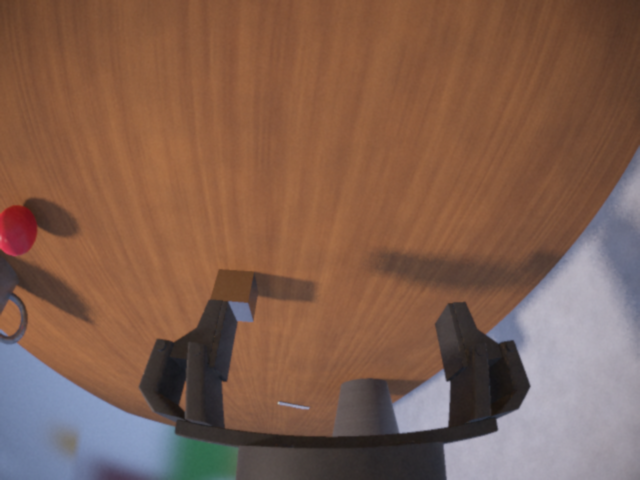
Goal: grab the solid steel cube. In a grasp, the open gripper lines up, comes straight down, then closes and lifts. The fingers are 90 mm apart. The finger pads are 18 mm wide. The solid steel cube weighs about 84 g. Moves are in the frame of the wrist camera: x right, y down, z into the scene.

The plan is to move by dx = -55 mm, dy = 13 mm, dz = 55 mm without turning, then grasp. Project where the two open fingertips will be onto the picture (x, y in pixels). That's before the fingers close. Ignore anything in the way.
[180, 307] and [316, 315]

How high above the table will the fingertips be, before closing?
15 mm

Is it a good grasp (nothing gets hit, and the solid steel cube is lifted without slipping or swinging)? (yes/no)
yes

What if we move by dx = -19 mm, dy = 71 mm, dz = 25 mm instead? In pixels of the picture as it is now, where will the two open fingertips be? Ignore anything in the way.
[225, 413] and [379, 420]
